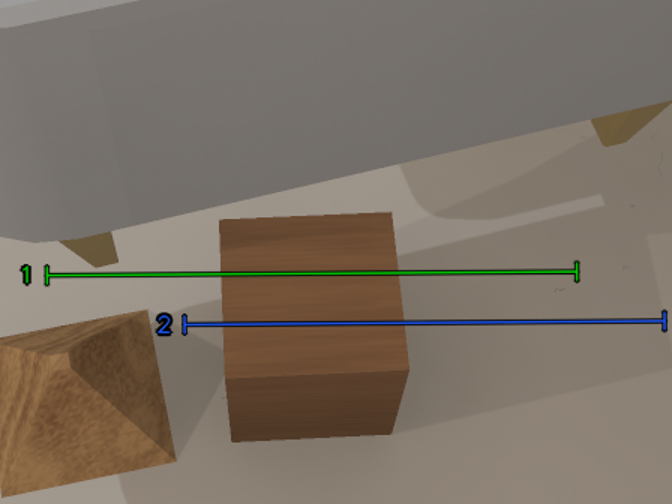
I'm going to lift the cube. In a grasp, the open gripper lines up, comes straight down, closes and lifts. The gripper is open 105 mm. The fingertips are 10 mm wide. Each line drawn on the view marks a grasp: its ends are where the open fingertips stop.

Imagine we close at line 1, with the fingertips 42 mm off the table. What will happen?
The fingers miss it, and close on air.
